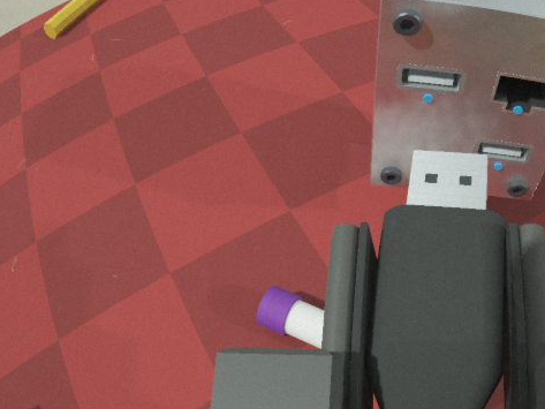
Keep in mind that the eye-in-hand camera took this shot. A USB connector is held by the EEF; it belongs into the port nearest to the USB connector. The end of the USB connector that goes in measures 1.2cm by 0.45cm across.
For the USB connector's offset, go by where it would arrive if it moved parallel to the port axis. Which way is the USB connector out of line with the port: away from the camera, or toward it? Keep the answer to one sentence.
It is out of line toward the camera.
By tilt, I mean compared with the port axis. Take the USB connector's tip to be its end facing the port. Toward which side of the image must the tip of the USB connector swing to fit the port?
Left
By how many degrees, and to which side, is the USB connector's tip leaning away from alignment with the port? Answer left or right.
4 degrees, right
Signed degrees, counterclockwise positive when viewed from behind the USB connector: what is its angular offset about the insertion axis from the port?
+8
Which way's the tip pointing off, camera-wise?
Toward the camera.
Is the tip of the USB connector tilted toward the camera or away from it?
toward
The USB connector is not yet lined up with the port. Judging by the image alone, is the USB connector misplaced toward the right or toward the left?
Toward the right
